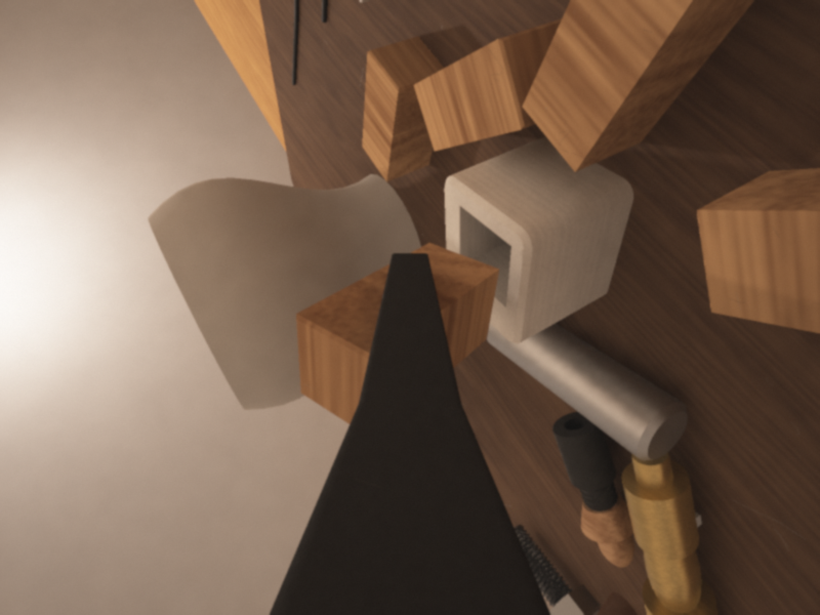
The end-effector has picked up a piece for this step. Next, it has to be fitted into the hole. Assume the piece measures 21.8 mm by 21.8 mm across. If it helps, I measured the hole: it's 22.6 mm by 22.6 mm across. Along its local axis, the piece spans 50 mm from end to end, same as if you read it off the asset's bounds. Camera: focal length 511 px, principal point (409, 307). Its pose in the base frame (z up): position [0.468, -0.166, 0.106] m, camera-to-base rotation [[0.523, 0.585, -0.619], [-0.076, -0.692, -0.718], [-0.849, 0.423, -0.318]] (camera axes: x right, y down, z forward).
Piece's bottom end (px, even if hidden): (459, 289)
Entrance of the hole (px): (483, 256)
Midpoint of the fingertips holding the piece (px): (410, 313)
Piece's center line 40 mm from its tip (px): (363, 356)
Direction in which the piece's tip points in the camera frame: [0.60, -0.39, 0.70]
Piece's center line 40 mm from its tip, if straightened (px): (329, 355)
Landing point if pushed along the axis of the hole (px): (492, 273)
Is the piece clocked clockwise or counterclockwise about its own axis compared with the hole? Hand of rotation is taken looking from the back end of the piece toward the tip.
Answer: Counterclockwise
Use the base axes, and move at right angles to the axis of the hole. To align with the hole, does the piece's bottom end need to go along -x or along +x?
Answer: -x
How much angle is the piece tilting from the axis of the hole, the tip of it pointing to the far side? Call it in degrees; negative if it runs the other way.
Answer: 26
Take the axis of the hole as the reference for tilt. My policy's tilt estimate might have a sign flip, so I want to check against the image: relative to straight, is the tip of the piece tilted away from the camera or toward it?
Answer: The tip is tilted away from the camera.
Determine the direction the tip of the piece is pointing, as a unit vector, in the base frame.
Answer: [-0.35, -0.27, -0.90]
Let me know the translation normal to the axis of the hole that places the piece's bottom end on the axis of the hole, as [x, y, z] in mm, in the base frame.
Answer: [-4.4, 3.2, 0.0]
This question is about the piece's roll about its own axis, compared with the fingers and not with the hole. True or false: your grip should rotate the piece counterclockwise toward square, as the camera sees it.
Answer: True
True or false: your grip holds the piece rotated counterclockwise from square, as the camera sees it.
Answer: False
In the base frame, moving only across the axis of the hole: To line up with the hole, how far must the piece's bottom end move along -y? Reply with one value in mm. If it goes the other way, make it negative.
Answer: -3
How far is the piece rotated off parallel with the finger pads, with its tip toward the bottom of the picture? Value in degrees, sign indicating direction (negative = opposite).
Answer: 0
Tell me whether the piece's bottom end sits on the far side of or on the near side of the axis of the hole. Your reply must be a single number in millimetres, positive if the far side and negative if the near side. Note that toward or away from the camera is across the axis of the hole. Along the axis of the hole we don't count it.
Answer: 0
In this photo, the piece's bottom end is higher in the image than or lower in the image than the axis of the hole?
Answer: Lower
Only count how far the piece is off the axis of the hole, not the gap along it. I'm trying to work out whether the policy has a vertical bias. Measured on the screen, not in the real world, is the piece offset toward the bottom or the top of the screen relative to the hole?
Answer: Bottom
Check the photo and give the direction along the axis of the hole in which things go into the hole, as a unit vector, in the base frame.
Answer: [0.00, 0.00, -1.00]
